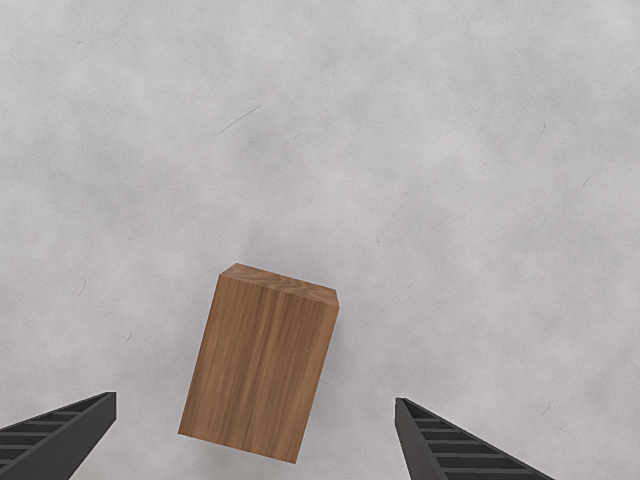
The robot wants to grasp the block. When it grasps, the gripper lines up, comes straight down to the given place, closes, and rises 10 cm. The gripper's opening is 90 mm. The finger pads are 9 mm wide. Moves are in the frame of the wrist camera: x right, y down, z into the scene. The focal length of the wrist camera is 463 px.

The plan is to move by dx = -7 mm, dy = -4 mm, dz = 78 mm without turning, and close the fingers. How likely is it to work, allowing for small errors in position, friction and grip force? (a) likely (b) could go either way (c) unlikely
a

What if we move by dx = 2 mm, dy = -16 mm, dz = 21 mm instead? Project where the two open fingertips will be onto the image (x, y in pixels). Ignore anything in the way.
(147, 342) and (391, 347)

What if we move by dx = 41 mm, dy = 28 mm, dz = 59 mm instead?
(265, 420) and (464, 424)

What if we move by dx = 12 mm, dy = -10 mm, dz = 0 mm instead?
(154, 375) and (433, 381)
